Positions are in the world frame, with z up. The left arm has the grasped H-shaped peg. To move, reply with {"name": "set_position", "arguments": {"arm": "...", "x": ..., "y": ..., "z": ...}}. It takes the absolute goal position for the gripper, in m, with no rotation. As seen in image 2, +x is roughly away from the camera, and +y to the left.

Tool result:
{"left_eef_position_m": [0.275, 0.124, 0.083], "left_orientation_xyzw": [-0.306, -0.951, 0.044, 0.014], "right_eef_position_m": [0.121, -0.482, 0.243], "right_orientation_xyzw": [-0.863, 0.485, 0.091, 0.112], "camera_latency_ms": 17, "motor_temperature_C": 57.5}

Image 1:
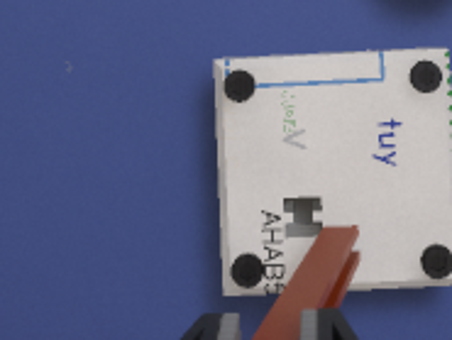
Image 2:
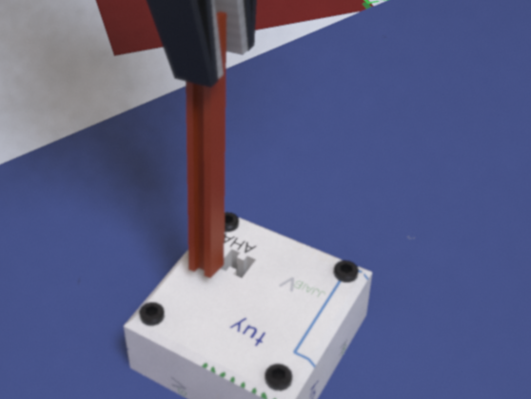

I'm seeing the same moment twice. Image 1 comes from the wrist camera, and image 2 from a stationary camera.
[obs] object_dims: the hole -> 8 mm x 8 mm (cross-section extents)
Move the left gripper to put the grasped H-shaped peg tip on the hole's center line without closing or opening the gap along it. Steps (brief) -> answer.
Now at [0.275, 0.124, 0.083]
Move by [0.003, -0.009, 0.000]
x: 0.275 + 0.003 = 0.278
y: 0.124 - 0.009 = 0.115
z: 0.083 + 0.000 = 0.083
So: {"name": "set_position", "arguments": {"arm": "left", "x": 0.278, "y": 0.115, "z": 0.083}}
